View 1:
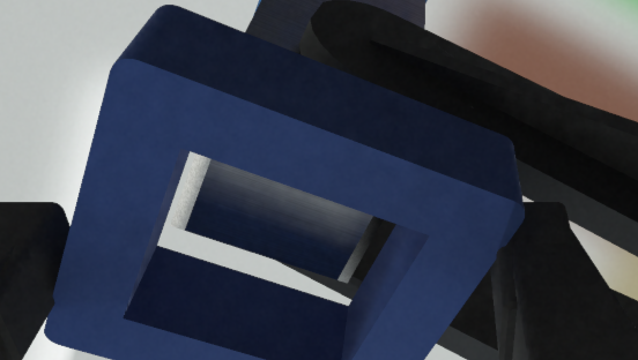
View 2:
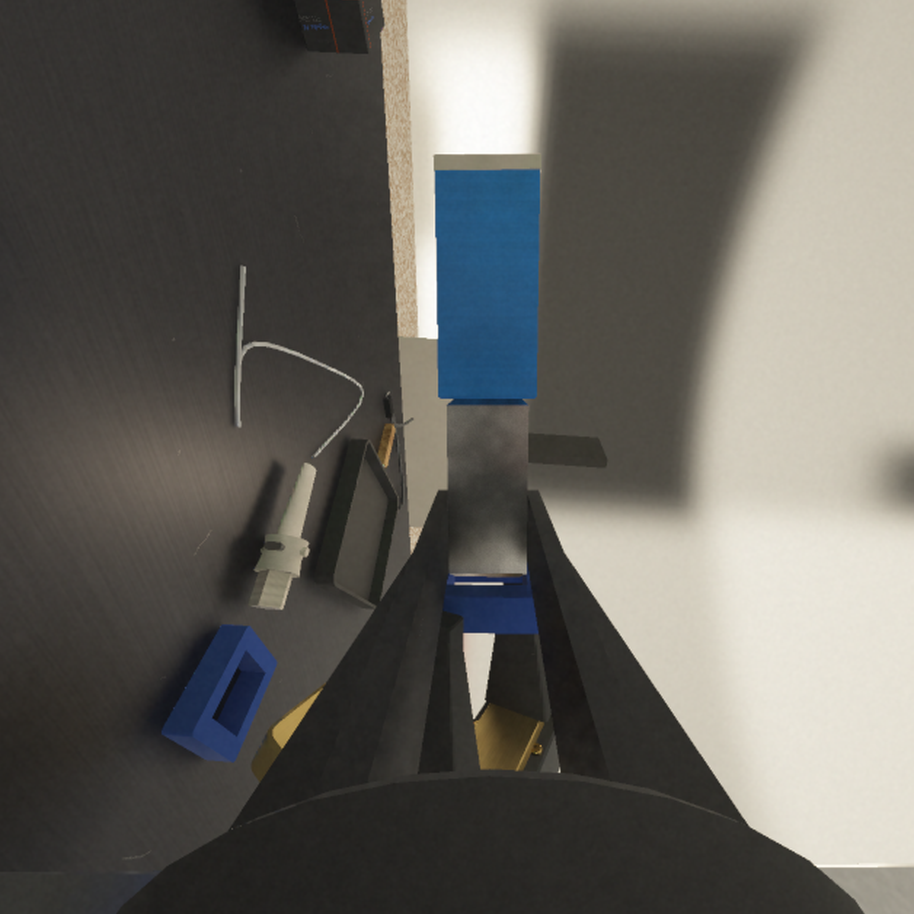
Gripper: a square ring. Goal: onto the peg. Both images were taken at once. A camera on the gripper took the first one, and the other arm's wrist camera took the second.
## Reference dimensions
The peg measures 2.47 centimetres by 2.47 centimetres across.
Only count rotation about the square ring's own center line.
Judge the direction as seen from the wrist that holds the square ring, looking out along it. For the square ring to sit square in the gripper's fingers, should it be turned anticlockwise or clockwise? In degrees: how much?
25° anticlockwise
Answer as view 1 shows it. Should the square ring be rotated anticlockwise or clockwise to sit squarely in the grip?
Anticlockwise
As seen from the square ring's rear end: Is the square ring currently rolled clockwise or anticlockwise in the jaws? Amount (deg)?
25° clockwise
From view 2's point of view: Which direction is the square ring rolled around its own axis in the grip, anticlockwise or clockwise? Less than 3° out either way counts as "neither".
Anticlockwise
